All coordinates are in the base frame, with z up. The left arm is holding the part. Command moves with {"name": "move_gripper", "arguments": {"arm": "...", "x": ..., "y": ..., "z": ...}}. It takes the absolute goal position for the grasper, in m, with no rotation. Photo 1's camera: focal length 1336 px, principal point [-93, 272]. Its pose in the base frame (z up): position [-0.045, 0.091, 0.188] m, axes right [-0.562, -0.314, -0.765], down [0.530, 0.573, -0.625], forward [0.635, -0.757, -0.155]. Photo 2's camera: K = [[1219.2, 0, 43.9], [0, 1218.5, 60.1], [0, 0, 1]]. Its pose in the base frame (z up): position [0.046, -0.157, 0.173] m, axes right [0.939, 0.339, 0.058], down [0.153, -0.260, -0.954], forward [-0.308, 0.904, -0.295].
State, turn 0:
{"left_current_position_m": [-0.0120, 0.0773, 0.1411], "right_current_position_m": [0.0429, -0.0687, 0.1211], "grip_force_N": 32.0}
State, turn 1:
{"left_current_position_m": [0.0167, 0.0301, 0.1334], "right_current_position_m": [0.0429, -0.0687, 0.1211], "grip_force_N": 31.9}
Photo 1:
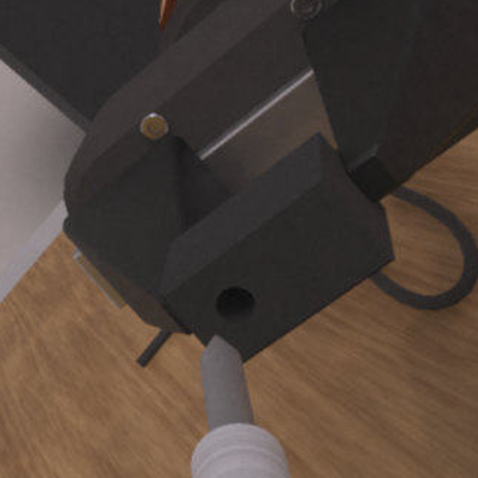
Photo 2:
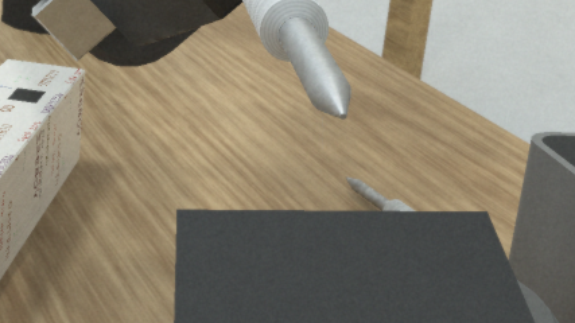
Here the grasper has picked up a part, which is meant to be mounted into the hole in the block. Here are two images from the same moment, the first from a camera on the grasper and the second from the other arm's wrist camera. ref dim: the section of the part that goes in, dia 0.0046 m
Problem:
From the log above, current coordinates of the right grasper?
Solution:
[0.0429, -0.0687, 0.1211]
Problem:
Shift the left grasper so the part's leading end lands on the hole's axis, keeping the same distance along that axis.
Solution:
{"name": "move_gripper", "arguments": {"arm": "left", "x": 0.0192, "y": 0.0313, "z": 0.1289}}
